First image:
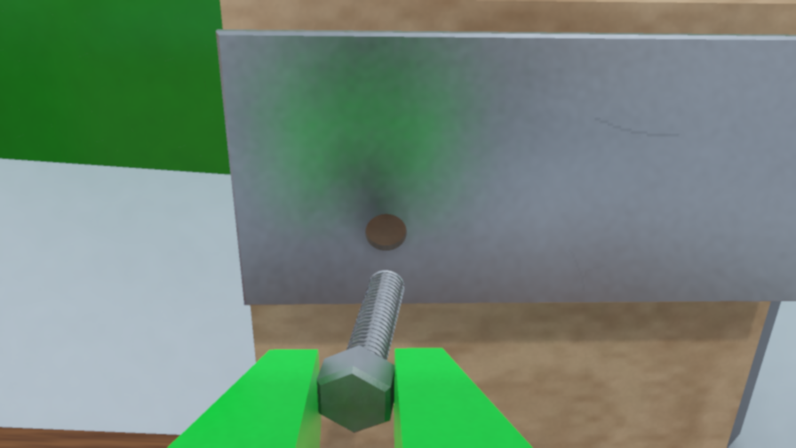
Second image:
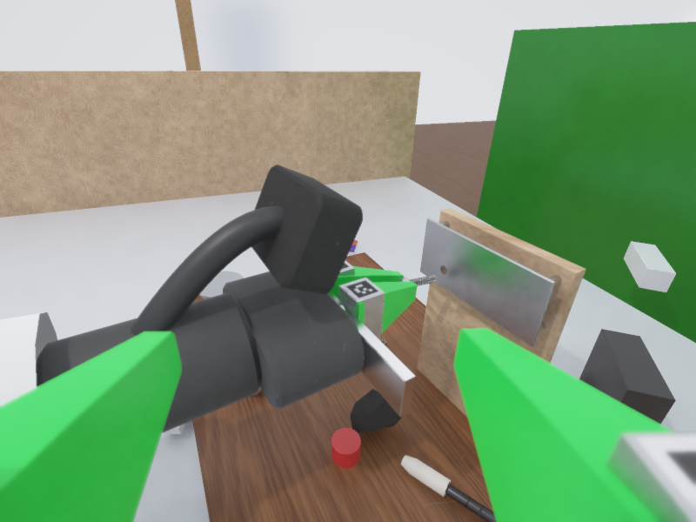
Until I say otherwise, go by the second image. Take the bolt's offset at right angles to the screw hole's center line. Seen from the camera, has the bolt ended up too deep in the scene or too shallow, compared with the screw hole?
Too deep

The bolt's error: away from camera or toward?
Away from the camera.

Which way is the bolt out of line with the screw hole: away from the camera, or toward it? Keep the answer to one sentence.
It is out of line away from the camera.

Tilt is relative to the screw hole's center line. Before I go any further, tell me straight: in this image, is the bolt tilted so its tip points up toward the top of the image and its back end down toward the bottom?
No

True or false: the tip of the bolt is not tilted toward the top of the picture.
True

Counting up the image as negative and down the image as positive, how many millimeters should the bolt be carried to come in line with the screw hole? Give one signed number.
-3 mm

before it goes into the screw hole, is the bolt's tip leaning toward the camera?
yes

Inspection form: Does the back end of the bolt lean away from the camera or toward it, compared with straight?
The back end leans 7° away from the camera.

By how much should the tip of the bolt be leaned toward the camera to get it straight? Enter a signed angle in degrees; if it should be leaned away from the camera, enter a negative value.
-7°
